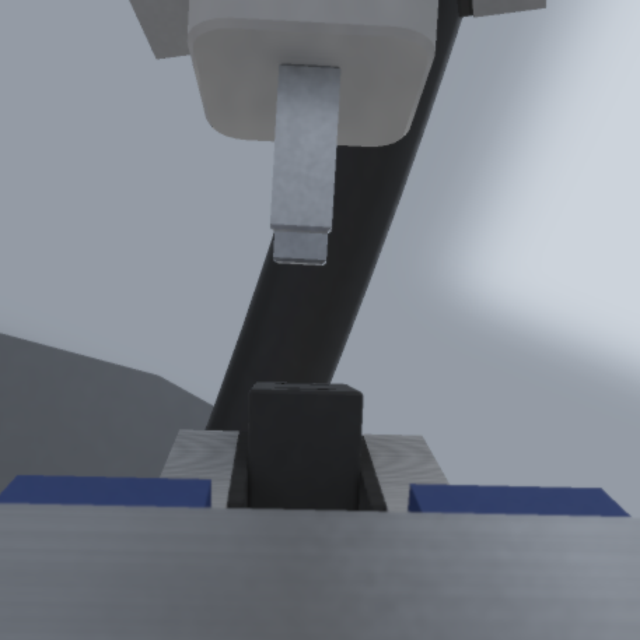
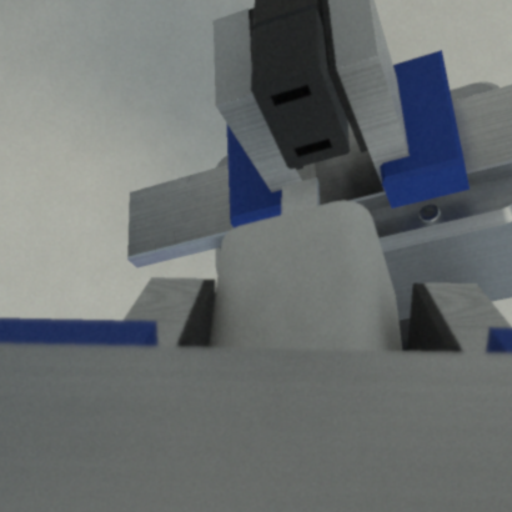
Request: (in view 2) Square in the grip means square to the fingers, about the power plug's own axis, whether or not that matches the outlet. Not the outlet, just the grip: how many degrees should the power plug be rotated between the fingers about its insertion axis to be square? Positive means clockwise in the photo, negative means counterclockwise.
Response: 18.9°
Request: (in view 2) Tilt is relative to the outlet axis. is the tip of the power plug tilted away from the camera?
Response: yes
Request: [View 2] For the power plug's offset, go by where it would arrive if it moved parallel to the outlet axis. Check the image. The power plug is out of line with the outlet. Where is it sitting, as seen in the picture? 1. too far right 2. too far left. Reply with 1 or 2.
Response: 1
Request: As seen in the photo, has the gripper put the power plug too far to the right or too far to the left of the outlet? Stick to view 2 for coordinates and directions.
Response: It has put it too far to the right.
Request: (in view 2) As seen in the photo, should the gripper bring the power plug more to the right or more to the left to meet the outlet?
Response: It should bring it more to the left.
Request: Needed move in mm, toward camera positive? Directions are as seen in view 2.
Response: 7.4 mm
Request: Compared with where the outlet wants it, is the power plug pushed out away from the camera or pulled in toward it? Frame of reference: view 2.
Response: Pushed out
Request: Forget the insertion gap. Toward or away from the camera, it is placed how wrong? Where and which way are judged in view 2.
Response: Too far away from the camera
